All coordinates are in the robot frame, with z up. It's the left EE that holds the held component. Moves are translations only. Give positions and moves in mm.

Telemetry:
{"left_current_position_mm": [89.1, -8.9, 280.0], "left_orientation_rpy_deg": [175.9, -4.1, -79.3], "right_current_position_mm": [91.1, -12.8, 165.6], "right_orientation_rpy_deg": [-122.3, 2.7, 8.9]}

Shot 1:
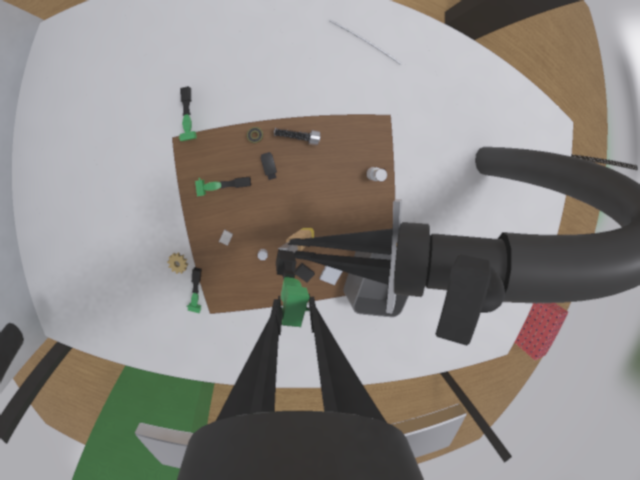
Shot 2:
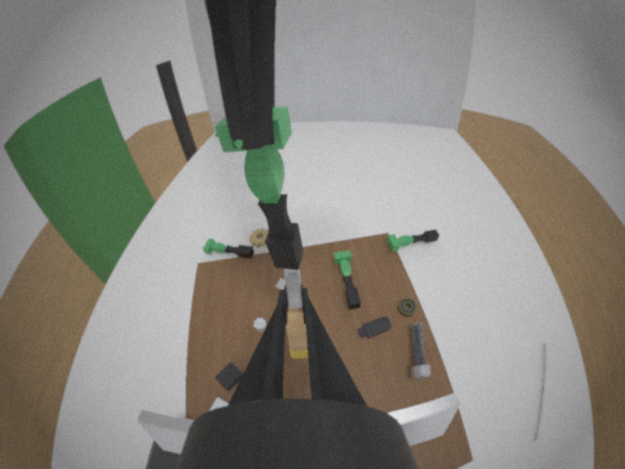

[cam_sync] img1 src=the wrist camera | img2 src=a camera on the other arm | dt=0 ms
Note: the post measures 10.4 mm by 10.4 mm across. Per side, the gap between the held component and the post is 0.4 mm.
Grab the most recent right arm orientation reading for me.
[-122.3, 2.7, 8.9]
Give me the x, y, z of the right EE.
[91.1, -12.8, 165.6]
